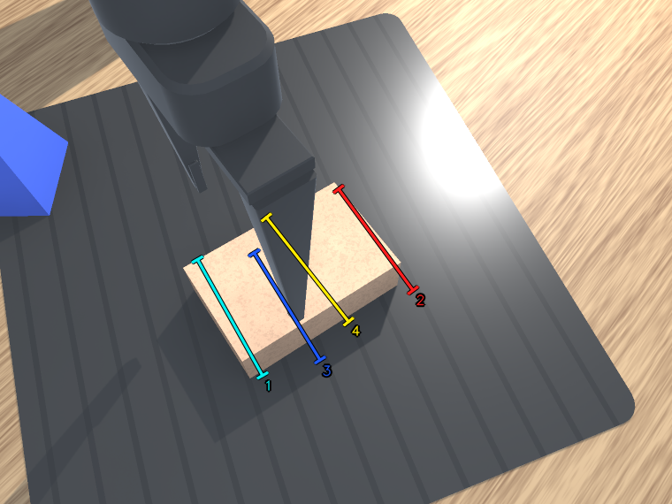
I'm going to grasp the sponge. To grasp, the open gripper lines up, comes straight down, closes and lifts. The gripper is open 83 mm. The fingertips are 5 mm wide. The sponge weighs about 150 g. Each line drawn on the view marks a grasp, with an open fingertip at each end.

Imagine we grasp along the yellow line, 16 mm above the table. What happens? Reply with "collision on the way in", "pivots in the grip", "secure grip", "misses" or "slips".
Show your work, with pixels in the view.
Open fingertips: (266, 217) and (348, 321)
Way in: clear.
The fingers overlap it by 12 mm from their tips.
Width at the pads: 65 mm
Once gripped, the pads press on it head-on.
Weight: about 150 g
Center of mass: (293, 276), 9 mm horizontally from the middle of where it's gripped
The pads can hold that.
Answer: secure grip
